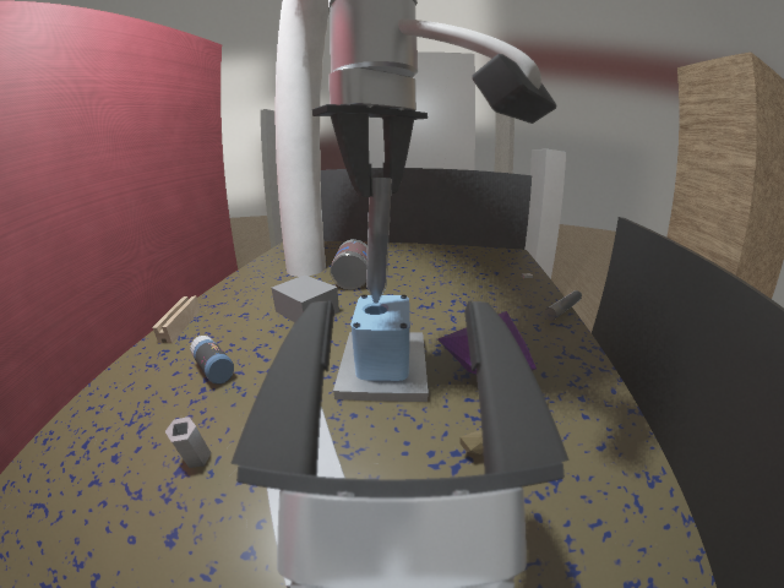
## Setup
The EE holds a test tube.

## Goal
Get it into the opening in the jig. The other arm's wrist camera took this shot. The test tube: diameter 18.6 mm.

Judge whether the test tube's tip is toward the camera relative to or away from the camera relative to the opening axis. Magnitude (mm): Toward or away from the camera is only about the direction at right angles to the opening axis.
Hard to tell from this view: somewhere between 6.0 mm toward and 4.0 mm away. A closer look or another angle would help.
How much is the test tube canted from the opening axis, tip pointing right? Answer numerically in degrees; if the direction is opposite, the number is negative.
-4
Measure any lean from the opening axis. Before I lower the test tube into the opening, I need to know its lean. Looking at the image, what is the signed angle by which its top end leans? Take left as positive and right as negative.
-4°
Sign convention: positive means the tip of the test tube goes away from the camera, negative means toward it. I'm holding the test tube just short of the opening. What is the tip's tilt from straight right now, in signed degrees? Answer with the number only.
-8
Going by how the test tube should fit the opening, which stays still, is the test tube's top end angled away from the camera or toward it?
The top end is angled 8 degrees away from the camera.
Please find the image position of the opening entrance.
(375, 308)
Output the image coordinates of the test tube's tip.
(375, 303)
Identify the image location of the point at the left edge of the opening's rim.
(364, 308)
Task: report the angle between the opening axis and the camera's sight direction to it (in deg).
63
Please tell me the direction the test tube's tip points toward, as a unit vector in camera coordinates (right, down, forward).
[-0.05, 0.96, 0.29]
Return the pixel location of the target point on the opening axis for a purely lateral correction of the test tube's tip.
(375, 303)
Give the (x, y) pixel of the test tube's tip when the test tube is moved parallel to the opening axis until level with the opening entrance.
(376, 308)
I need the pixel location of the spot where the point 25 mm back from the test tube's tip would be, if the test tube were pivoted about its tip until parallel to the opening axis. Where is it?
(375, 277)
